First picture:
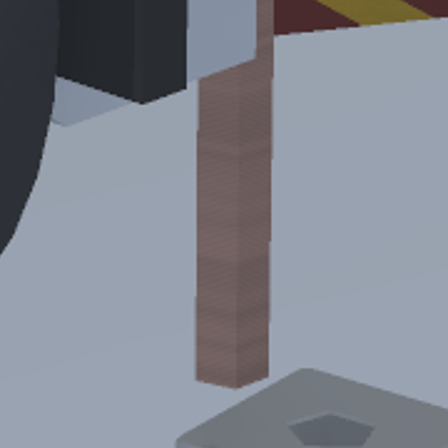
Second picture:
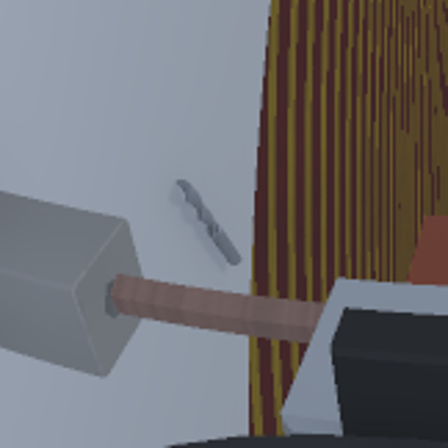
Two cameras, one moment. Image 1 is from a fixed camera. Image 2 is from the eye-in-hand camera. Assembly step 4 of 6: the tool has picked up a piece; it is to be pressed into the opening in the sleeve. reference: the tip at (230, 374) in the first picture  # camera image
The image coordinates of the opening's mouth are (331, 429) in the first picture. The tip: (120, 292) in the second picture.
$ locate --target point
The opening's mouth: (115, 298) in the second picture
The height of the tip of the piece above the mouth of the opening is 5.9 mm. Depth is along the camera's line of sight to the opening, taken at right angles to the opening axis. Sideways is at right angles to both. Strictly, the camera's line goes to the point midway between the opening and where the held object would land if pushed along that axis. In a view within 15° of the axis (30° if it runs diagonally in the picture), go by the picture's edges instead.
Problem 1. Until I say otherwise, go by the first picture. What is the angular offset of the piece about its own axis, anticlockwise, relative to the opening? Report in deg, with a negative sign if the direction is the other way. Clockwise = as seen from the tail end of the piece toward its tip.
-28
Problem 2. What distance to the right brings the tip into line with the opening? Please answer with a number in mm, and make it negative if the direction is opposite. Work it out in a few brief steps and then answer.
Tip at (230, 374), opening at (331, 429)
Gap along the axis ≈ 5.9 mm
Pushed straight in, it lands at (229, 429)
Its miss has a component of 102.4 px to the left
Scale that way ≈ 10.22 px/mm
Offset = 102.4 / 10.22 = 10.0 mm
Final answer: 10.0
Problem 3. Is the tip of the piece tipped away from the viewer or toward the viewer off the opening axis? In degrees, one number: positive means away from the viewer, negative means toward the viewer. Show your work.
If it were straight, the piece would be seen about 66° from end-on
It's seen about 67° from end-on
Its tail end leans 67 - 66 = 1° away from the viewer, so its tip points toward the viewer
Final answer: -1
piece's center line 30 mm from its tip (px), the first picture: (233, 80)
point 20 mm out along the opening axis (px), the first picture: (337, 239)
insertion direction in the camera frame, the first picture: [-0.02, 0.89, 0.45]
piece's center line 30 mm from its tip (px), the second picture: (289, 318)
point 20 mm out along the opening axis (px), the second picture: (216, 318)
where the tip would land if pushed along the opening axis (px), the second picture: (90, 285)
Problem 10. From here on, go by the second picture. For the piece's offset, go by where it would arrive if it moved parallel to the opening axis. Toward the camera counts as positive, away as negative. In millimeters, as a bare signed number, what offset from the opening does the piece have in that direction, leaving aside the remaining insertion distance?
9.9
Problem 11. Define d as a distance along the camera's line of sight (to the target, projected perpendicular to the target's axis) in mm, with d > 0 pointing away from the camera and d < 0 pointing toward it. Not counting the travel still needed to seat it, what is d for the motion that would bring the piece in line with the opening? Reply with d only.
9.9
